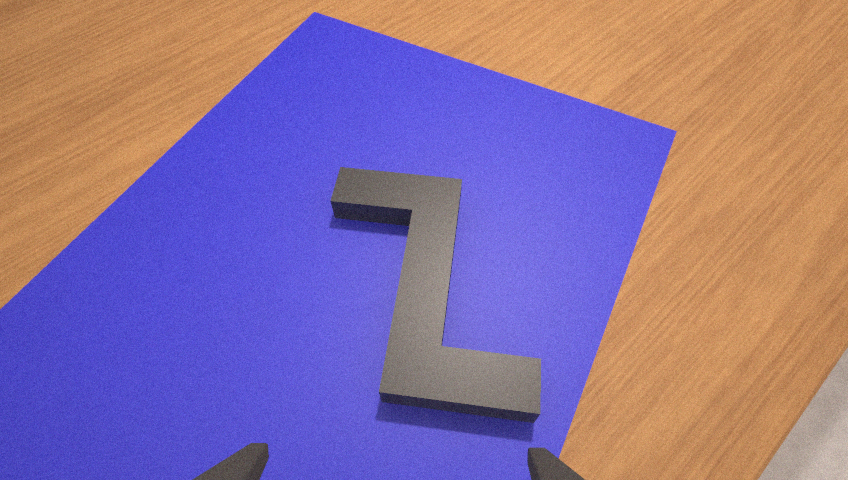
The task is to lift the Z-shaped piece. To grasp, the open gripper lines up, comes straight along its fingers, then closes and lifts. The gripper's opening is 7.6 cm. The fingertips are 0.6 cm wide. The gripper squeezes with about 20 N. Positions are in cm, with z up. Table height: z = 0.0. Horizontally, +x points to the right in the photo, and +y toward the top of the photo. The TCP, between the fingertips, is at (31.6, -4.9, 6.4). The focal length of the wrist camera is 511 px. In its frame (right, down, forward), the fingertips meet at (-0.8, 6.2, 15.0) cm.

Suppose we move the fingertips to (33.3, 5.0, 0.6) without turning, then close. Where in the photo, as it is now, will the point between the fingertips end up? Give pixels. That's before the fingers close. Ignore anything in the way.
(444, 260)

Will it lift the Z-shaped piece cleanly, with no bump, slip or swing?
Yes.
